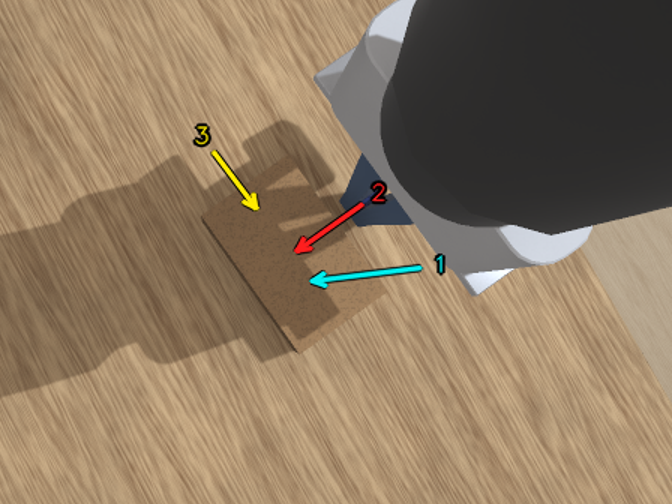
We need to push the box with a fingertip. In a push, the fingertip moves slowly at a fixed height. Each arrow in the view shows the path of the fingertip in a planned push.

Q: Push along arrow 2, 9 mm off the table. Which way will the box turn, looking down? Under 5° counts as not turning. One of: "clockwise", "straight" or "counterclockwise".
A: straight

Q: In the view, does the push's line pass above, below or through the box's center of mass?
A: Through it

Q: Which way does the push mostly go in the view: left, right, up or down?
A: left
